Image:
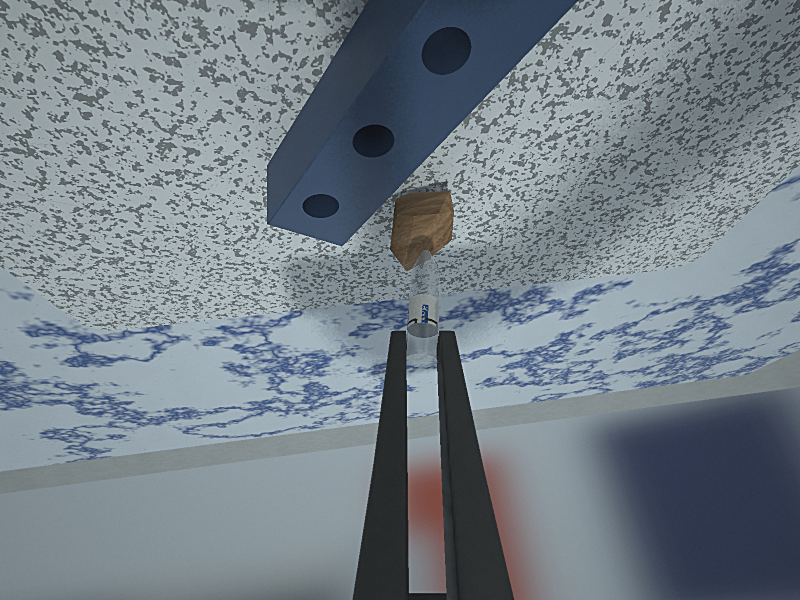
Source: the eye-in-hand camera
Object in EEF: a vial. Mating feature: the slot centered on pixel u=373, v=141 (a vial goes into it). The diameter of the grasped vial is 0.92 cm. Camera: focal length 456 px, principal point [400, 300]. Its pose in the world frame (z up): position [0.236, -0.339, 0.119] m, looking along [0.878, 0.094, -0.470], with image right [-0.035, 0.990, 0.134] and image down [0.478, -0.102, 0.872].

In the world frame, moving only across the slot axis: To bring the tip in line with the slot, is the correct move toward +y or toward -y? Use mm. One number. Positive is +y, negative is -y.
-15.7
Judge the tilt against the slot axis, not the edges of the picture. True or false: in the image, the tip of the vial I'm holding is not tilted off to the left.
True
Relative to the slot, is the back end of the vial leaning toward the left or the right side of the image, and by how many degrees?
Toward the left side, 11 degrees
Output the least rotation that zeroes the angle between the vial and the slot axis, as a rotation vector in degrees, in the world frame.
[-12, 4, 0]
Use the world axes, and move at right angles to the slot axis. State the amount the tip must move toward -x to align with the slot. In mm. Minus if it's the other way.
38.8
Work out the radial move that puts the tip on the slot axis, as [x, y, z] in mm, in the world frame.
[-38.8, -15.7, 0.0]
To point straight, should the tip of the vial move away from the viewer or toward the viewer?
toward
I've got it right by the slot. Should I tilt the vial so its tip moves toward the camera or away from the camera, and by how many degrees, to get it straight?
Tip toward the camera, 6°
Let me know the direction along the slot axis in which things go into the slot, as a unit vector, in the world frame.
[0.00, 0.00, -1.00]
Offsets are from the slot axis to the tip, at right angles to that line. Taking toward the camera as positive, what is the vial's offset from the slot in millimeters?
-40.8 mm
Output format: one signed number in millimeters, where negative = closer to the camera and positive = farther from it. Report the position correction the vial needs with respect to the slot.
-40.8
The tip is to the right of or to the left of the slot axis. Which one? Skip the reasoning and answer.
Right
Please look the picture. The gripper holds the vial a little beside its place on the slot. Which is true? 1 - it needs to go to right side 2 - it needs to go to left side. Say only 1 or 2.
2
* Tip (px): [426, 252]
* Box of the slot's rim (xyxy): [352, 124, 394, 157]
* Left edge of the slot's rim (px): [352, 145]
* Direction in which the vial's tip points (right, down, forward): [0.07, -0.84, 0.54]
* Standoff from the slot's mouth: 10.1 mm
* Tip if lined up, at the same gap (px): [377, 170]
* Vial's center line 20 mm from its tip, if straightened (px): [436, 305]
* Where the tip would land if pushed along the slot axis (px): [421, 227]
